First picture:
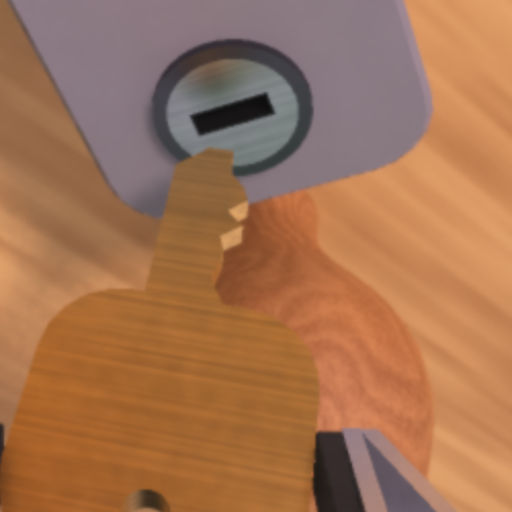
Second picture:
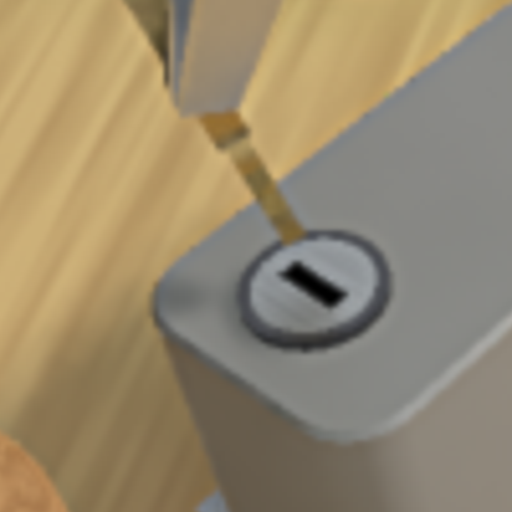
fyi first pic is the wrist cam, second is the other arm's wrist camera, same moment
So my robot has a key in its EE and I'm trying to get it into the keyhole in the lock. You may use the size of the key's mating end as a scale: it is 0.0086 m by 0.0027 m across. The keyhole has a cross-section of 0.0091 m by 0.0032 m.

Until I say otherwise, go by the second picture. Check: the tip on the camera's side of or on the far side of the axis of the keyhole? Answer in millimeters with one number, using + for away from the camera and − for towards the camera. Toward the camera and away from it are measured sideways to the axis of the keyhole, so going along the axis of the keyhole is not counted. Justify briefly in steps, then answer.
The second picture: tip at [293, 235], keyhole at [313, 285]
The first picture: tip at [221, 157], keyhole at [232, 114]
Let g be the gap along the axis, d the offset away from the second picture's camera, and s the offset to the right in the second picture
s ≈ -0.7 mm
In the second picture it looks 6.0 mm out along the axis: 0.7 g + 0.71 d = 6.0
In the first picture it looks -1.4 mm across the axis (right is positive): -0.97 d + 0.26 s = -1.4
Solving: g = 7.3 mm, d = 1.3 mm
Final answer: 1.3

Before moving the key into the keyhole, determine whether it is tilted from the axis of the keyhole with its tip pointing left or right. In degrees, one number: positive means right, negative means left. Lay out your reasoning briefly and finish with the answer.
Tip at [293, 235]
30 mm back along its center line: [164, 27]
If it were straight, that would be at [233, 25]
The difference has a component of 67.4 px left
At about 10.08 px/mm, that's 67.4 / 10.08 = 6.7 mm
Its back end leans asin(6.7 / 30) = 13° that way, so its tip points right
Final answer: 13

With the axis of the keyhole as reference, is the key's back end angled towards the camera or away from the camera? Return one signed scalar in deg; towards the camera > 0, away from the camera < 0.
-7

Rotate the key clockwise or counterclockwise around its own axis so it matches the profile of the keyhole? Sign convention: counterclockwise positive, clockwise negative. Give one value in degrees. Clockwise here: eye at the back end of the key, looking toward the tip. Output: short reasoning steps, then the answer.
Across its tip, its midline runs from [282, 241] to [303, 229]
Matched to the keyhole, that would run from [284, 243] to [301, 227]
So it's rolled about 22° clockwise
Final answer: 22
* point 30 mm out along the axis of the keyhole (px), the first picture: [239, 316]
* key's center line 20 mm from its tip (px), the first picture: [187, 320]
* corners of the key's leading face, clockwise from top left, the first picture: [209, 147], [233, 150], [232, 167], [208, 164]
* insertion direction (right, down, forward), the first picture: [0.05, -0.55, 0.83]
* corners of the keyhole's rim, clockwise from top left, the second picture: [276, 275], [296, 259], [350, 294], [331, 310]
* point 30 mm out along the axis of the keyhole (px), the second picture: [258, 86]
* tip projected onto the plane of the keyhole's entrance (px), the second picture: [305, 279]
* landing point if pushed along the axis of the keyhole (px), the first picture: [220, 117]
